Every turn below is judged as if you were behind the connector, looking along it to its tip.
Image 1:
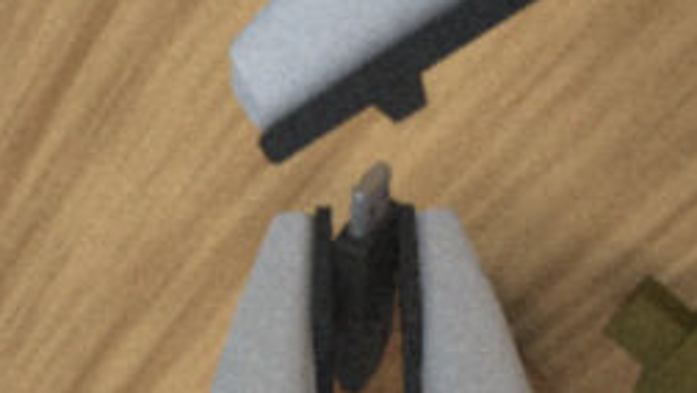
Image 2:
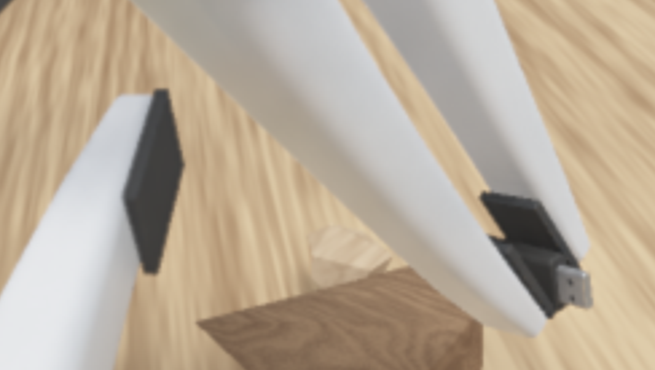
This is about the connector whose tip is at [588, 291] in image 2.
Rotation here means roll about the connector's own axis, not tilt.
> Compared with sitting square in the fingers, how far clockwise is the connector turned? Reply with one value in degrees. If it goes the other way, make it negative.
-28
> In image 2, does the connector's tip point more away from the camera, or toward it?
Toward
